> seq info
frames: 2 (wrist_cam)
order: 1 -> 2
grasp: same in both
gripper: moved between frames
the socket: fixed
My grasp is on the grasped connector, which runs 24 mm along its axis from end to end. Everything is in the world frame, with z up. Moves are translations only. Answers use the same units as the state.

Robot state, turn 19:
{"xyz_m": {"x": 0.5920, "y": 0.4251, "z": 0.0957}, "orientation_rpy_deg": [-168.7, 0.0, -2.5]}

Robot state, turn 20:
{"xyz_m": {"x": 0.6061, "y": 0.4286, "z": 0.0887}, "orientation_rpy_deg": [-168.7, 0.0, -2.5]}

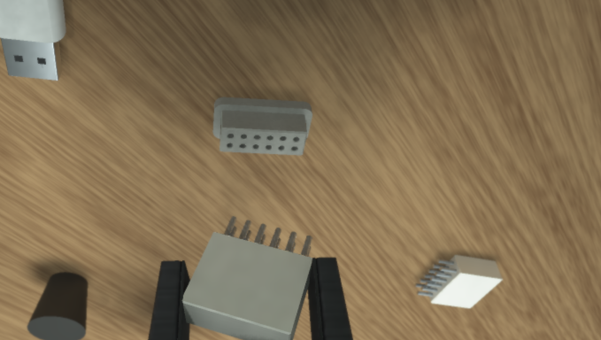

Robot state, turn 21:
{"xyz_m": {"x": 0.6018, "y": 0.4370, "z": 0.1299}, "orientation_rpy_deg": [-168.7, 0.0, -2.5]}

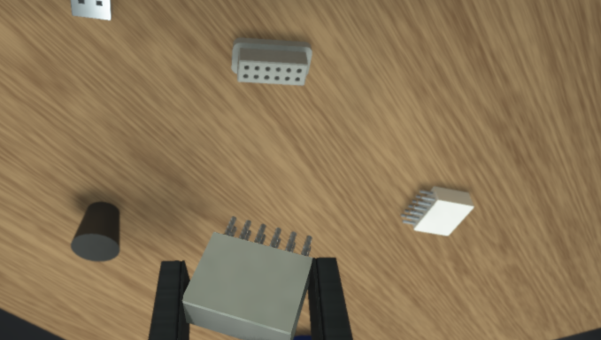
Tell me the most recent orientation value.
[-168.7, 0.0, -2.5]
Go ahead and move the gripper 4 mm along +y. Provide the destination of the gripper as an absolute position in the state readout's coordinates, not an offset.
{"x": 0.6018, "y": 0.4410, "z": 0.1299}
